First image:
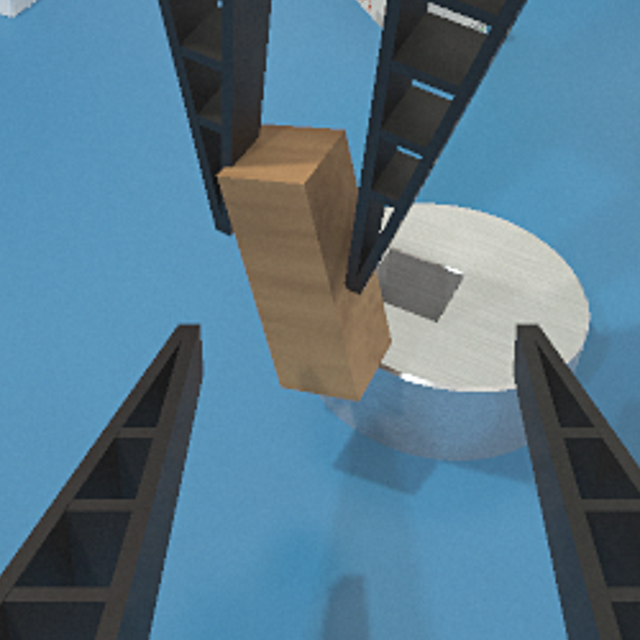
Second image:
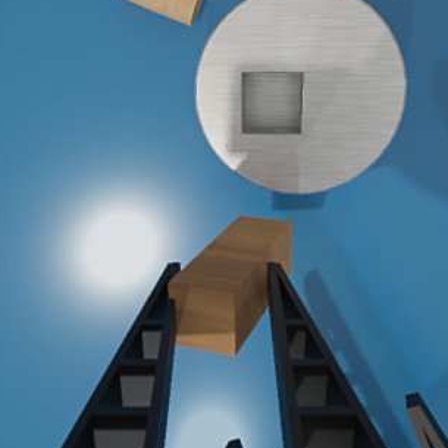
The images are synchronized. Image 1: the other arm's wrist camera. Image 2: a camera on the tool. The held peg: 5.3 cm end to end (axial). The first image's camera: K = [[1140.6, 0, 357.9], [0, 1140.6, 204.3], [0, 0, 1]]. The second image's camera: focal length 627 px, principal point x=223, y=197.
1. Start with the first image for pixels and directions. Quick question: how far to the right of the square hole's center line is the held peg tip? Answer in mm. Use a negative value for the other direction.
-13.7
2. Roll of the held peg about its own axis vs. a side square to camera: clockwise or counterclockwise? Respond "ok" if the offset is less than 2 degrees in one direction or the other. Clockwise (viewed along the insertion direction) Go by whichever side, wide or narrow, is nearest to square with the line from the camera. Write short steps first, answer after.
Across its tip, its midline runs from x=299, y=358 to x=375, y=371
Square to the camera, that would run from x=295, y=375 to x=378, y=353
So it's rolled about 34° clockwise
=> Clockwise
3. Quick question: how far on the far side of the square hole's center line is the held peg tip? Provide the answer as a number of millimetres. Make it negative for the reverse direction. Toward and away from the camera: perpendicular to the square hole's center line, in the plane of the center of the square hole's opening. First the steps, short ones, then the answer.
Tip at x=337, y=364, square hole at x=413, y=282
Gap along the axis ≈ 10.3 mm
Pushed straight in, it lands at x=331, y=398
Its miss has a component of 127.8 px to the near side
Scale that way ≈ 2.99 px/mm
Offset = 127.8 / 2.99 = 42.7 mm
=> -42.7
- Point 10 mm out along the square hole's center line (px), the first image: x=419, y=251
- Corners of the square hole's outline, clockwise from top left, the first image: x=390, y=247, x=464, y=274, x=436, y=321, x=359, y=292
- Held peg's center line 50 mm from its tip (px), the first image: x=285, y=166
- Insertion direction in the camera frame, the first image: [-0.12, 0.80, 0.59]
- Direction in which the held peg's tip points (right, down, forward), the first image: [0.18, 0.81, 0.56]
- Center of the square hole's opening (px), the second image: x=271, y=103
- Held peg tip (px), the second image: x=265, y=243
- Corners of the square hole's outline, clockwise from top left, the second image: x=241, y=72, x=303, y=73, x=301, y=134, x=241, y=133
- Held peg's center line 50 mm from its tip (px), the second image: x=206, y=314
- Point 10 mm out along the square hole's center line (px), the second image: x=271, y=106
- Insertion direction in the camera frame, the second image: [0.08, -0.23, 0.97]
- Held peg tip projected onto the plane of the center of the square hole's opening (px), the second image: x=265, y=234
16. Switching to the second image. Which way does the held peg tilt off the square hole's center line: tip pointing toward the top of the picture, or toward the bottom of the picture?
Up
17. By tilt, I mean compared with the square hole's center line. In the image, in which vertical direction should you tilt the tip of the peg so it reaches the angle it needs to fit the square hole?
Down
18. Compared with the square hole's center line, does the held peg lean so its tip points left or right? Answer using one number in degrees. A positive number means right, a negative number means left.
17
